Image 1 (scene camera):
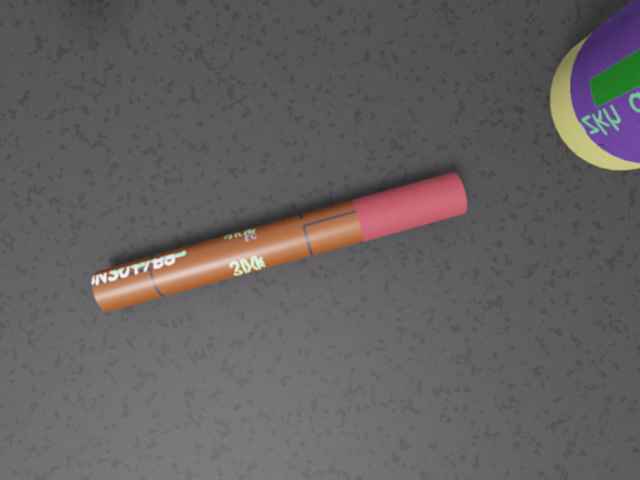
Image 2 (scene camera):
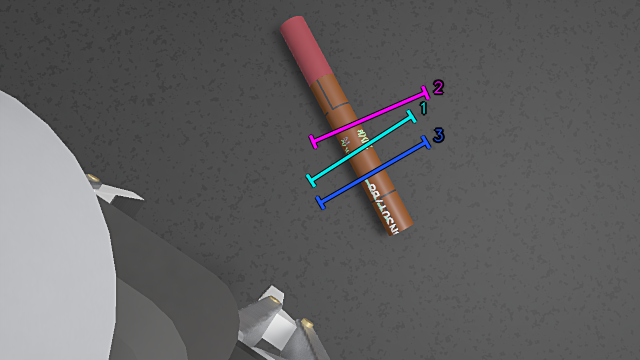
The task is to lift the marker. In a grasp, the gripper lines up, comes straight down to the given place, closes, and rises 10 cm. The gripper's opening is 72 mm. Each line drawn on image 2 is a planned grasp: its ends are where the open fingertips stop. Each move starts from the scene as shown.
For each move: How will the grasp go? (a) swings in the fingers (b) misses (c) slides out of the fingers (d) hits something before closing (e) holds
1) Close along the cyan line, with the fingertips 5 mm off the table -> e
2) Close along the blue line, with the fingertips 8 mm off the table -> e
